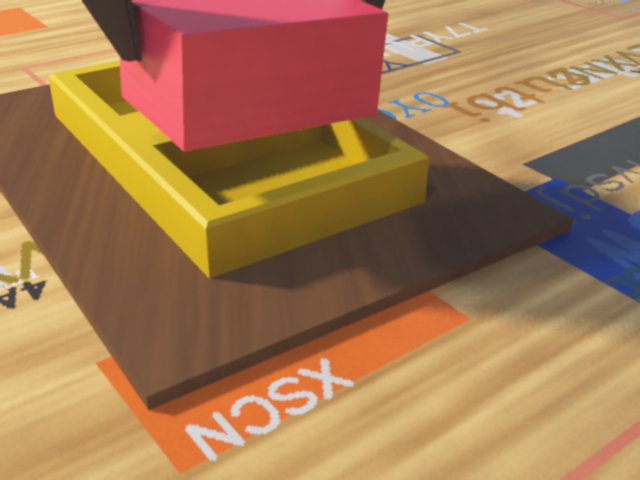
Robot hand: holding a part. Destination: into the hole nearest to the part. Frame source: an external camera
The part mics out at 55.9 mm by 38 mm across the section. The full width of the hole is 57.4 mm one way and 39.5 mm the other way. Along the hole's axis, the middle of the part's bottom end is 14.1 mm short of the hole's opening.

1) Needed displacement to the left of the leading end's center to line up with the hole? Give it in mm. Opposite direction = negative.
-7.0

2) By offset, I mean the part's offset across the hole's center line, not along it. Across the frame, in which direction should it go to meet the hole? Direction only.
right

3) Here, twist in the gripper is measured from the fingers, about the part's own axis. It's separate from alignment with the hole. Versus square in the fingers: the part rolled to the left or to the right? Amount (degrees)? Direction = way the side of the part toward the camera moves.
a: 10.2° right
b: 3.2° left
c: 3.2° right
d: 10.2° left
a

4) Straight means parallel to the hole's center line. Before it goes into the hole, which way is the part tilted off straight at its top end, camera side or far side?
Far side

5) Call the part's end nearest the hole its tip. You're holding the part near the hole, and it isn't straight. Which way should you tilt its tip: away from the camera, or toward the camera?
away

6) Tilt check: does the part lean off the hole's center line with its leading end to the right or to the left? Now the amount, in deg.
3.2° left

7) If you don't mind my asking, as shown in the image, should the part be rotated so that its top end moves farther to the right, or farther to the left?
Its top end should move 3.2° farther to the left.

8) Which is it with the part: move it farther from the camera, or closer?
Move it farther from the camera, 3.8 mm.

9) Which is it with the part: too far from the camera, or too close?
Too close to the camera, 3.8 mm.

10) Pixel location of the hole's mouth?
[276, 147]

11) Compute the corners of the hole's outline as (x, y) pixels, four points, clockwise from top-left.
[152, 145], [321, 102], [401, 150], [219, 205]

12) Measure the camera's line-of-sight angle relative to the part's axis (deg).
68.7

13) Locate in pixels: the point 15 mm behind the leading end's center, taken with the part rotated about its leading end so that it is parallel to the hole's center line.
[248, 51]

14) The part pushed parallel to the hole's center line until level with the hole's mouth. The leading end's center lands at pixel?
[251, 154]

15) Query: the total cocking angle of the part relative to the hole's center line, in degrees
3.7
